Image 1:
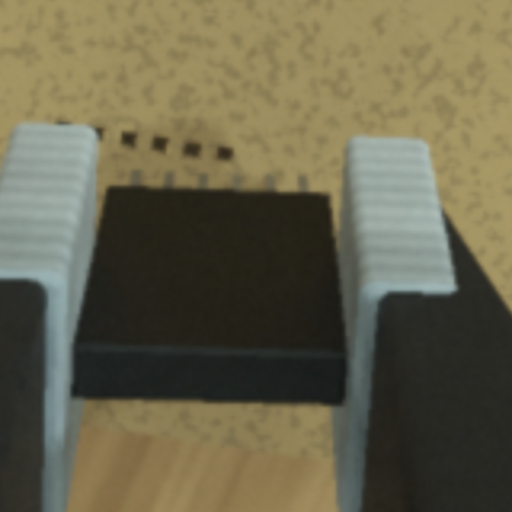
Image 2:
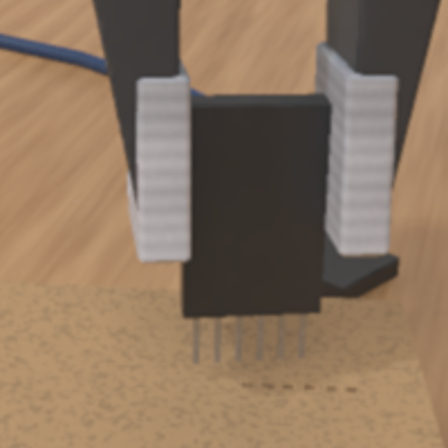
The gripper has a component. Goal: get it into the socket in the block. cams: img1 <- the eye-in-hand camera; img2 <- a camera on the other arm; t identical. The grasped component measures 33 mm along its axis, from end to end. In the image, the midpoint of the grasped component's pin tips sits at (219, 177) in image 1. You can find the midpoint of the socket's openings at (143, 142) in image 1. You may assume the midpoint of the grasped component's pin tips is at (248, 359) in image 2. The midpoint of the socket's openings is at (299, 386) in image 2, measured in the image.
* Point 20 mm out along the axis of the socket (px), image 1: (112, 241)
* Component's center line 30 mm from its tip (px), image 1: (210, 356)
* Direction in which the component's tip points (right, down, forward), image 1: [-0.07, -0.21, 0.97]
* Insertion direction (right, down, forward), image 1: [-0.03, -0.21, 0.98]
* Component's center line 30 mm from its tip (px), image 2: (256, 122)
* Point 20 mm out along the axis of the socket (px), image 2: (315, 235)
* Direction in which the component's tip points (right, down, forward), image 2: [-0.05, 0.90, 0.44]
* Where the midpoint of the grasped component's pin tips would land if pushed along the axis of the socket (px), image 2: (247, 380)
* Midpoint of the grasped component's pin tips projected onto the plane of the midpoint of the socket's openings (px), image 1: (222, 164)
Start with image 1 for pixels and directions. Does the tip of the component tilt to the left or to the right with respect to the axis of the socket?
Left
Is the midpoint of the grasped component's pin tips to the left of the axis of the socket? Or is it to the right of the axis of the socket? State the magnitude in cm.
Right, 0.64 cm
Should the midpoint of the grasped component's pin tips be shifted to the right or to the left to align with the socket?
Left
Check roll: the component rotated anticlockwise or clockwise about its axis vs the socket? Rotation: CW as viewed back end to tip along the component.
Anticlockwise
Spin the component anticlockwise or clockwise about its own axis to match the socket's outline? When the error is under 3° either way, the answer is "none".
Clockwise
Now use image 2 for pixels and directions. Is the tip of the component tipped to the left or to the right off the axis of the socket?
Right
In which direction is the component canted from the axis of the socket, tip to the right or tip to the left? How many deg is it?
Right, 3°
